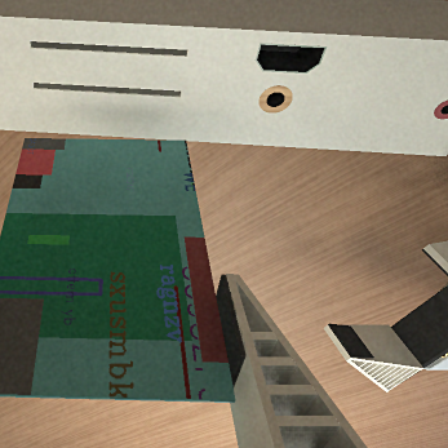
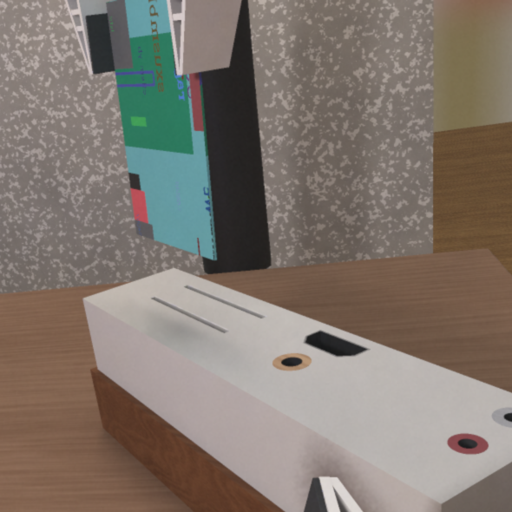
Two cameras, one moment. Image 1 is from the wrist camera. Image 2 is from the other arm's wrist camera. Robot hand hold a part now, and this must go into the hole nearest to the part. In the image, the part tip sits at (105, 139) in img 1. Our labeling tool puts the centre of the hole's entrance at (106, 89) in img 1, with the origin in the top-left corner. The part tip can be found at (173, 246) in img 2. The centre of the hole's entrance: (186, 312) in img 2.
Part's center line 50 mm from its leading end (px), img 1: (101, 256)
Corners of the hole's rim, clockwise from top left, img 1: (33, 83), (180, 91), (179, 96), (33, 88)
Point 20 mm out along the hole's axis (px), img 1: (103, 120)
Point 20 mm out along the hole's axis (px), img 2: (179, 264)
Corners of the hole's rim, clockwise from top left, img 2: (150, 297), (155, 296), (229, 330), (224, 332)
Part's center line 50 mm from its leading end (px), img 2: (158, 107)
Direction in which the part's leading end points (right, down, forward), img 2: [0.13, 0.91, 0.40]
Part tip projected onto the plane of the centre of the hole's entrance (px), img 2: (183, 314)
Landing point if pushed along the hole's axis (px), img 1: (108, 94)

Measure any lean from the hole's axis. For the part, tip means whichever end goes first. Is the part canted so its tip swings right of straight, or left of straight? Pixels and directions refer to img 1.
Left

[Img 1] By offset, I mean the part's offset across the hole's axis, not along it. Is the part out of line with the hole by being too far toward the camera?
No

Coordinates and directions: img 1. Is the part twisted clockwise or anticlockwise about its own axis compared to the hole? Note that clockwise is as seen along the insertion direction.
Anticlockwise

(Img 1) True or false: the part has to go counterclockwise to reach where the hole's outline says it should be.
False.

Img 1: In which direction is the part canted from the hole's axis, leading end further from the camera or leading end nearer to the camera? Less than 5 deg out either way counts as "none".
none

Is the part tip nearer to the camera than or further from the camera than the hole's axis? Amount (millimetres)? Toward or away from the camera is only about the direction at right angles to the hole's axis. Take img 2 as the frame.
Nearer, 1.7 mm

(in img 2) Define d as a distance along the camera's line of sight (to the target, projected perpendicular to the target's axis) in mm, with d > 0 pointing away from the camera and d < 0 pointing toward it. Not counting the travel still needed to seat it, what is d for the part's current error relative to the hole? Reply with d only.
-1.7

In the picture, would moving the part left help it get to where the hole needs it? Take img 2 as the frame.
No
